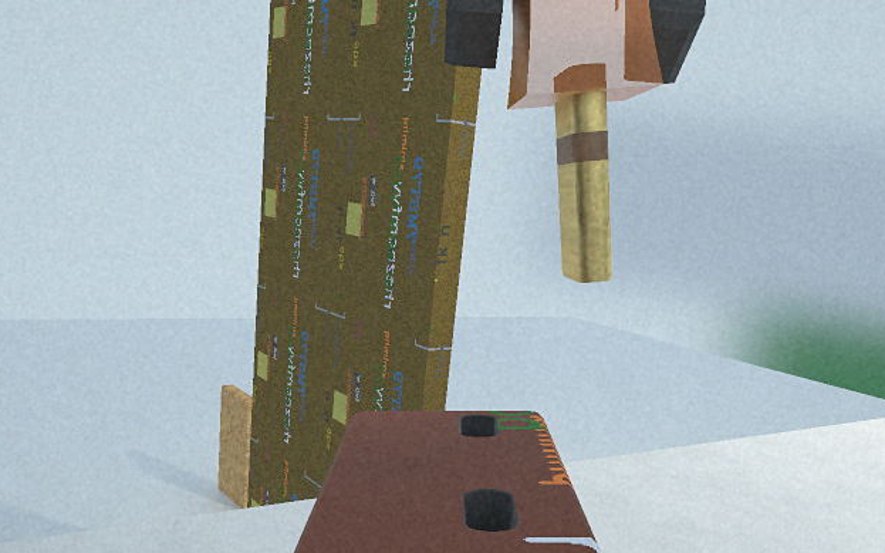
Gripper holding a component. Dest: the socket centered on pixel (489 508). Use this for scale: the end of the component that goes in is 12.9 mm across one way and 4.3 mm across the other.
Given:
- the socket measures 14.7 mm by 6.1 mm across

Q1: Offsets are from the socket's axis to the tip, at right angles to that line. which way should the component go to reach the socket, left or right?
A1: left
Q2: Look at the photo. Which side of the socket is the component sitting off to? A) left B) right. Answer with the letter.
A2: B
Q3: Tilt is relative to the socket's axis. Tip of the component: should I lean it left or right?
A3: Left.
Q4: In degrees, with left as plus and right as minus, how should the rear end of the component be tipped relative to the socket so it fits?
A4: -4°
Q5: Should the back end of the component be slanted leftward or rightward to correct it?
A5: It should be slanted rightward.
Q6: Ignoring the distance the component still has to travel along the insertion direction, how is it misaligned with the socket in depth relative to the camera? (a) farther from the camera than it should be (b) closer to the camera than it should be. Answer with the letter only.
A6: a
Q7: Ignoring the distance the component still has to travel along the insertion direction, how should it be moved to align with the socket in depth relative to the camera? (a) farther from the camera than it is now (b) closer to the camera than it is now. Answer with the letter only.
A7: b
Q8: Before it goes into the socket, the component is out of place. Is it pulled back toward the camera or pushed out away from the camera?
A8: Pushed out
